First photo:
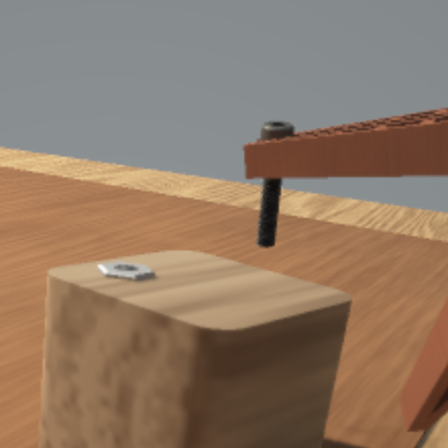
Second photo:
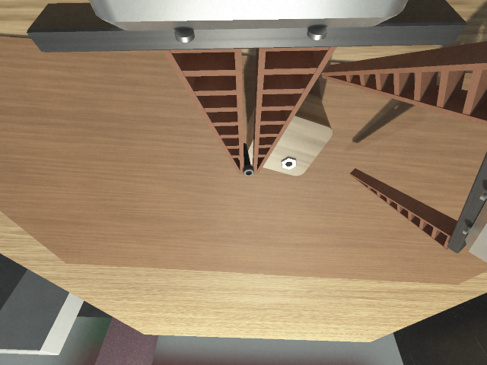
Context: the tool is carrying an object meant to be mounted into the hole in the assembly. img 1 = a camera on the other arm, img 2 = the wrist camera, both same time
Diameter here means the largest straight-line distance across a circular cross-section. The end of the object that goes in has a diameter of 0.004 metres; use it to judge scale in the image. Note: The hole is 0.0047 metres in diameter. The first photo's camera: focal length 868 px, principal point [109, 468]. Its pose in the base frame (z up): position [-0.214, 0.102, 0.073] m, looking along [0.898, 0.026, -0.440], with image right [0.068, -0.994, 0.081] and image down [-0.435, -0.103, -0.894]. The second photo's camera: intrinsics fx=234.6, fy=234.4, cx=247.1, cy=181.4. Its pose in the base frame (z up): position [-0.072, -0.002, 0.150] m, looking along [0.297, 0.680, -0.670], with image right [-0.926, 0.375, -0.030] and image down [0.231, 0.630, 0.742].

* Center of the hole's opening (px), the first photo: [126, 268]
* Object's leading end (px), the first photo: [265, 244]
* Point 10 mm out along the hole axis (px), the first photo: [131, 212]
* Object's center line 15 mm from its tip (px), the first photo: [273, 170]
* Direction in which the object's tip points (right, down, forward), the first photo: [0.00, 0.83, 0.56]
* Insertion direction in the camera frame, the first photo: [-0.08, 0.89, 0.44]
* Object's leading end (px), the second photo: [243, 145]
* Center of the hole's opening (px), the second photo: [289, 164]
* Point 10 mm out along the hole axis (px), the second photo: [290, 174]
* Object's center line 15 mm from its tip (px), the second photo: [246, 162]
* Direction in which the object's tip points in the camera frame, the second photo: [-0.13, -0.74, 0.66]
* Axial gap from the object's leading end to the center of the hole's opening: 2.6 mm
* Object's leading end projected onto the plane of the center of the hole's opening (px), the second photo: [243, 142]
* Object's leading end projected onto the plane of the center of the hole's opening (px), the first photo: [263, 257]
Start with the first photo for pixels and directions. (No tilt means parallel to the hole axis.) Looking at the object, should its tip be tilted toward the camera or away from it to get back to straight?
toward
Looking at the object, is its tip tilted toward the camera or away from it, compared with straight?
away
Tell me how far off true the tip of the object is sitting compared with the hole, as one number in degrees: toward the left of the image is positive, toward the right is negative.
-3°
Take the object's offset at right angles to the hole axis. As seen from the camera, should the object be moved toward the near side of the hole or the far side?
near
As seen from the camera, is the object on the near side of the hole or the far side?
far
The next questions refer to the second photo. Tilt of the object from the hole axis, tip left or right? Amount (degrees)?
9 degrees left
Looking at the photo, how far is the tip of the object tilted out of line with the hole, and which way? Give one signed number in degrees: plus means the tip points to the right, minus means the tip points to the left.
-9°
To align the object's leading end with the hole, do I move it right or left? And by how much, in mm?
28.1 mm right
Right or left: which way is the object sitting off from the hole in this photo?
left
